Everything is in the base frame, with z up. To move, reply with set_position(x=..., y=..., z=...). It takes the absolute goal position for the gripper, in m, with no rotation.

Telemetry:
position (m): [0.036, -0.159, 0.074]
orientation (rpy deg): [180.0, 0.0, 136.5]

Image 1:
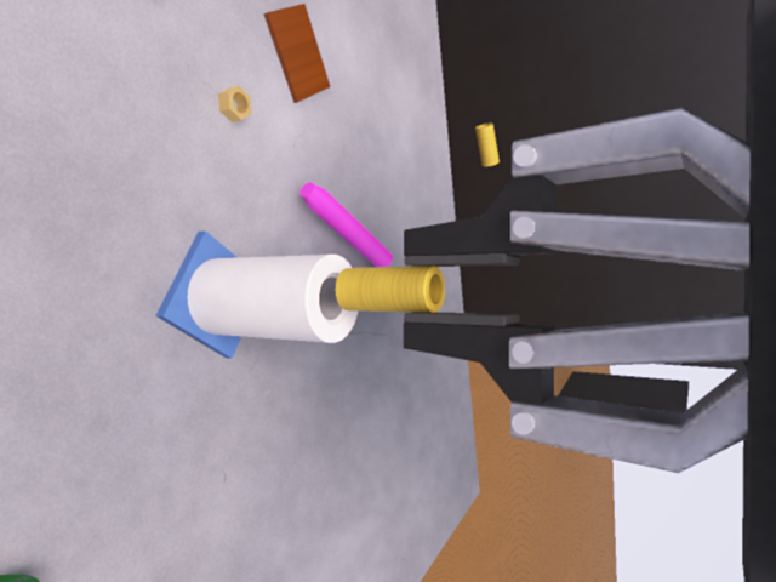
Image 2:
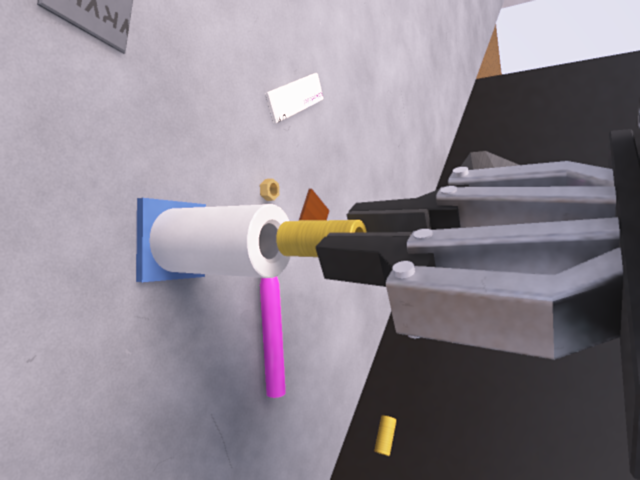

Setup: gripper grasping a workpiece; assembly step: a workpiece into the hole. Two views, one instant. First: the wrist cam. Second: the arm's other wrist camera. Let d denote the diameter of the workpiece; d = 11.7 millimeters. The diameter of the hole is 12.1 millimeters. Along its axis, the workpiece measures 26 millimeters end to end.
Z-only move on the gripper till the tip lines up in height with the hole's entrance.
set_position(x=0.036, y=-0.159, z=0.070)
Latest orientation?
[180.0, 0.0, 136.5]
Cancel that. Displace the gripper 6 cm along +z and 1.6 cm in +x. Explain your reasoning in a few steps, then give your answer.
Now at [0.036, -0.159, 0.074]
Move by [0.016, 0.000, 0.060]
x: 0.036 + 0.016 = 0.052
y: -0.159 + 0.000 = -0.159
z: 0.074 + 0.060 = 0.134
=> set_position(x=0.052, y=-0.159, z=0.134)
